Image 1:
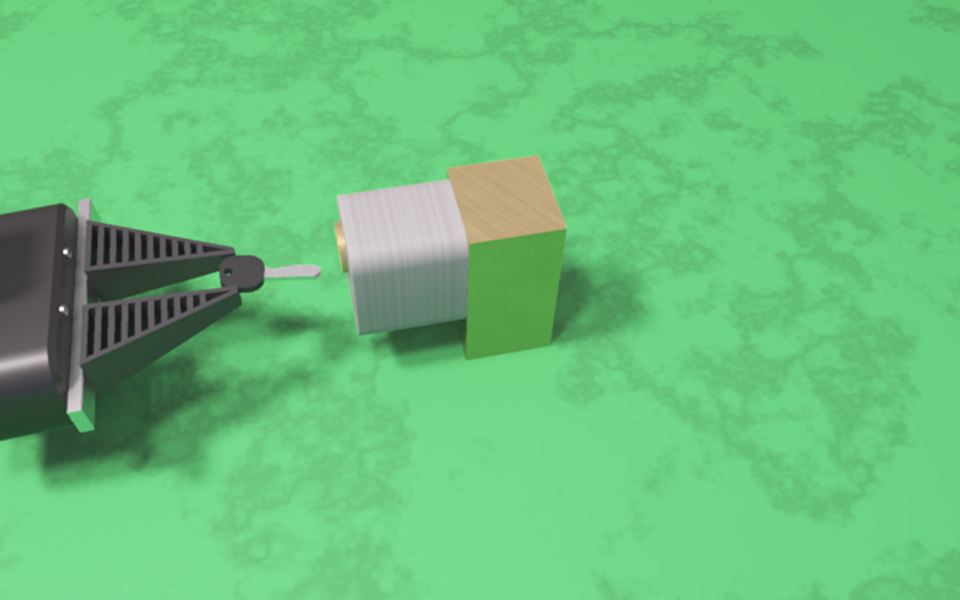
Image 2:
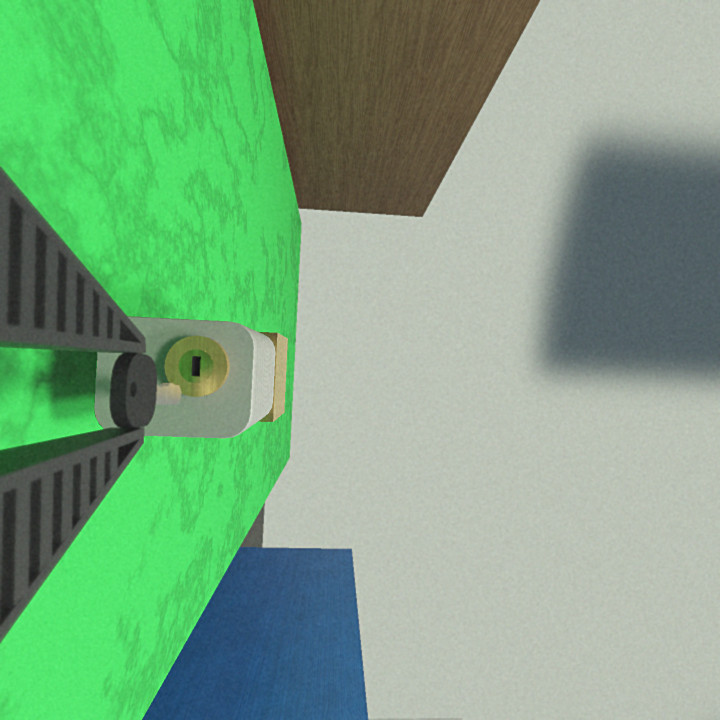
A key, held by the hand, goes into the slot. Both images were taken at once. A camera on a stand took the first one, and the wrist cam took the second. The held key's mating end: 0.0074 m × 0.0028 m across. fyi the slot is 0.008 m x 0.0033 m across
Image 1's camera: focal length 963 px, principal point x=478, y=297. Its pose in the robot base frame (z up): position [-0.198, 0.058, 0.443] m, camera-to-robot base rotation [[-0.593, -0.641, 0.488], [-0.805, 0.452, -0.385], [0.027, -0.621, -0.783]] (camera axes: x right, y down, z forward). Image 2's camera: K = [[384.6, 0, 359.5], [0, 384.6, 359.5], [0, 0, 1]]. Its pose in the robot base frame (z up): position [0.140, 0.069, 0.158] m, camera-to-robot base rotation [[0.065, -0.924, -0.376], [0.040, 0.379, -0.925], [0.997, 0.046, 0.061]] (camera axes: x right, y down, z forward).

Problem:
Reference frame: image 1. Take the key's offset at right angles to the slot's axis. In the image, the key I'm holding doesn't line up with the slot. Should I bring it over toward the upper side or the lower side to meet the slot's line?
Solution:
upper
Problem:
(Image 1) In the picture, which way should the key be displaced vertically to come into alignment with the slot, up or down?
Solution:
Up
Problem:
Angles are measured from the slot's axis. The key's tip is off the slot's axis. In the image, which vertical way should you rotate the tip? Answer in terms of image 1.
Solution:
Up
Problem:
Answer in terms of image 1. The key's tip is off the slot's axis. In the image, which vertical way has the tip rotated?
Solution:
Down
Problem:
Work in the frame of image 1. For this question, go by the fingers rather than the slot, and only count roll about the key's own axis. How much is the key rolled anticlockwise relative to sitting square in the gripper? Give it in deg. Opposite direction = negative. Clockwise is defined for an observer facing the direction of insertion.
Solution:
0
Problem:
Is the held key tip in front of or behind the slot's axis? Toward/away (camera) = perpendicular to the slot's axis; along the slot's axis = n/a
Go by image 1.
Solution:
In front
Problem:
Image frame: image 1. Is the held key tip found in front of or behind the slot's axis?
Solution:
In front
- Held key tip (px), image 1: x=320, y=271
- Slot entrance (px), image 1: x=338, y=247
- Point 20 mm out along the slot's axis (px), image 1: x=295, y=254
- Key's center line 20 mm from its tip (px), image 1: x=276, y=272
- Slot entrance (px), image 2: x=196, y=366
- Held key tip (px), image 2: x=177, y=394
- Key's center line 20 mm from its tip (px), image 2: x=156, y=392
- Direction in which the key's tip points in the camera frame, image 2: [-0.14, 0.12, 0.98]
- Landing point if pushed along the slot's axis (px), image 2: x=187, y=392
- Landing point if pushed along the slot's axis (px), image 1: x=342, y=268
